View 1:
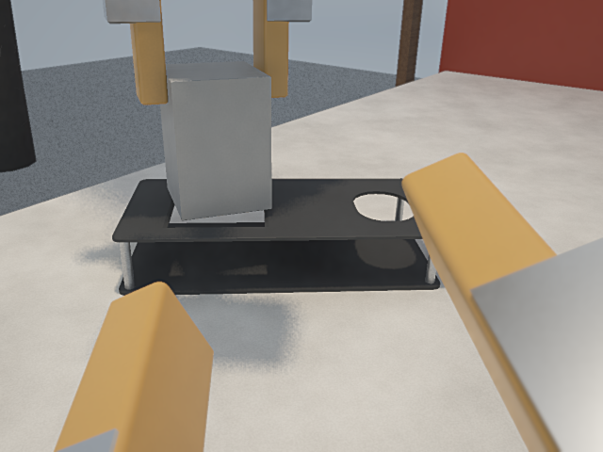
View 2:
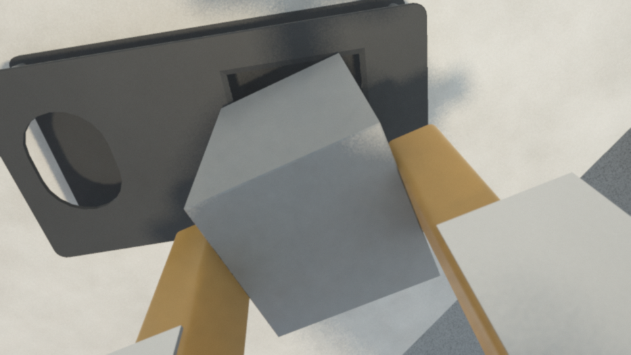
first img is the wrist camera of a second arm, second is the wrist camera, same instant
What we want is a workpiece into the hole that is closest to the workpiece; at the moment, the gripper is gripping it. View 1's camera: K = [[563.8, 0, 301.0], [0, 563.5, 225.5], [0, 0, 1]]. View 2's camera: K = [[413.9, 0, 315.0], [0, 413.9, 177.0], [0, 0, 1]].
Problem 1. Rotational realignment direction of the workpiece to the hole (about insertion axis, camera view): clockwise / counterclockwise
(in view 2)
clockwise

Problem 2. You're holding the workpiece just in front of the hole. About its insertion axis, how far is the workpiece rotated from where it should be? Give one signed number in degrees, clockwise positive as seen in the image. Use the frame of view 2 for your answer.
-16°
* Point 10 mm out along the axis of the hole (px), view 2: (304, 137)
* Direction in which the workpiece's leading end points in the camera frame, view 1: [-0.02, 0.91, 0.42]
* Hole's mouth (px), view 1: (218, 206)
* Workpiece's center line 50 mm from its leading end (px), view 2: (315, 203)
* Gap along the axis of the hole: 4 mm
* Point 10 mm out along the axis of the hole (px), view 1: (218, 189)
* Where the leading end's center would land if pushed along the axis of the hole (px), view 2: (305, 131)

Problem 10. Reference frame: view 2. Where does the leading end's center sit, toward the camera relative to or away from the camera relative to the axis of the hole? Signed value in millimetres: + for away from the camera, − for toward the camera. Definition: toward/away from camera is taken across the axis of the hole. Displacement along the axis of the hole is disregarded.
+2

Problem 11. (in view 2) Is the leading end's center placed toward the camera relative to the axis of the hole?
No
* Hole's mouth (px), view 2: (303, 127)

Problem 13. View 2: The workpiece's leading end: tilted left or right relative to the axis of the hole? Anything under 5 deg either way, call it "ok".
ok
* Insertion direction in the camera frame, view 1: [-0.03, 0.91, 0.42]

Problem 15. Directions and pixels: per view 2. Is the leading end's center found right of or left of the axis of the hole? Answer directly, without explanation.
Right

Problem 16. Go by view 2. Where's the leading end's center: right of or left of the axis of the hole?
Right
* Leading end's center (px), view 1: (217, 198)
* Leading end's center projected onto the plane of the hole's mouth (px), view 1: (217, 205)
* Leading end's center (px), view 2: (306, 135)

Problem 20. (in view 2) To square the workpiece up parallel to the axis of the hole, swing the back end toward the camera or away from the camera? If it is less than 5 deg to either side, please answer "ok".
ok
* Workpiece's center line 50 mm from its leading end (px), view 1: (213, 109)
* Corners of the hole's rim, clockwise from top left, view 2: (226, 75), (359, 54), (370, 172), (254, 190)

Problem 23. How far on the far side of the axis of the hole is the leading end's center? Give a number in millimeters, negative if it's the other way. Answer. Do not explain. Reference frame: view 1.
+2

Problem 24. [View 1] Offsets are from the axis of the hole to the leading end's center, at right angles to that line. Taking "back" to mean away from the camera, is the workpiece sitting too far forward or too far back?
too far back
